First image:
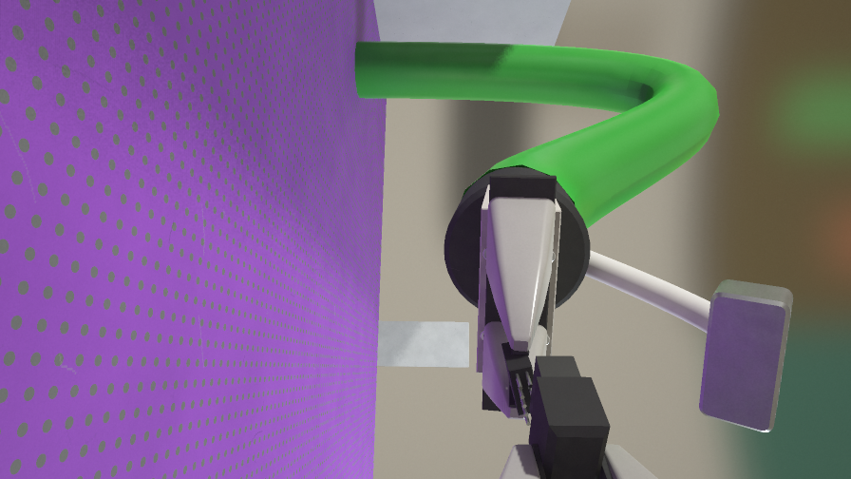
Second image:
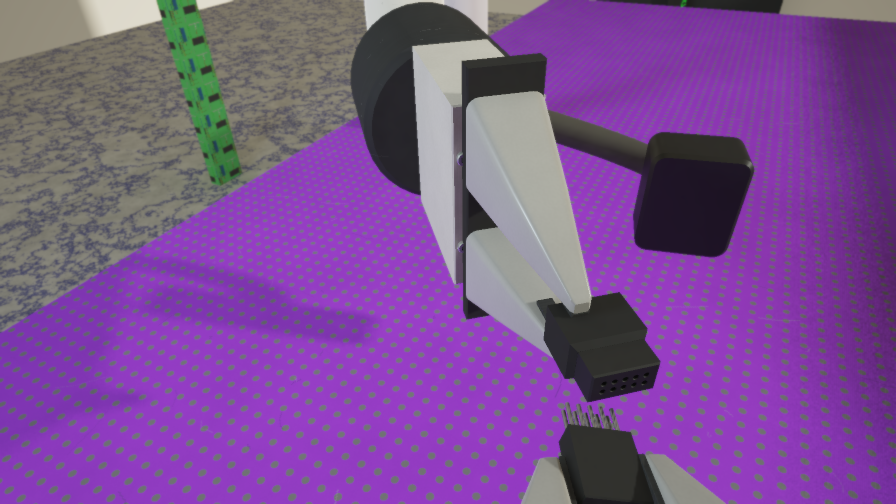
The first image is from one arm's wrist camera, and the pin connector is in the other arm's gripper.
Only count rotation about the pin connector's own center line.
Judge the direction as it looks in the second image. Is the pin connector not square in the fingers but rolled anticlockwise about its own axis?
no
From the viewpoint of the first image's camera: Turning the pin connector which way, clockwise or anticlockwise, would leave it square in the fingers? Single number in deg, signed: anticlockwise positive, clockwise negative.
-14
